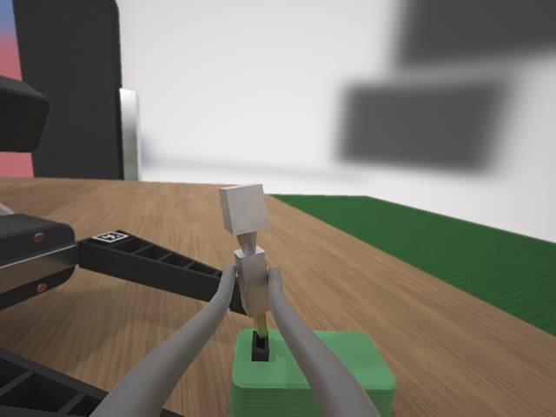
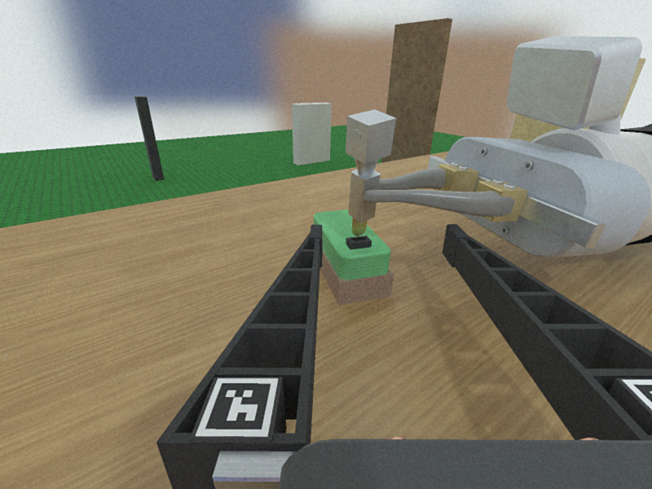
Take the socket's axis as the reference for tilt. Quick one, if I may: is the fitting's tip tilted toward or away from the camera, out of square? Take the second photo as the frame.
Away

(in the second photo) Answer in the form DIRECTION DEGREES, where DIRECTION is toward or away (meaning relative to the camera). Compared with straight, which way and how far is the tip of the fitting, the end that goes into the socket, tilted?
away 12

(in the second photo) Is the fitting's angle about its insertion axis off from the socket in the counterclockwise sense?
Yes.
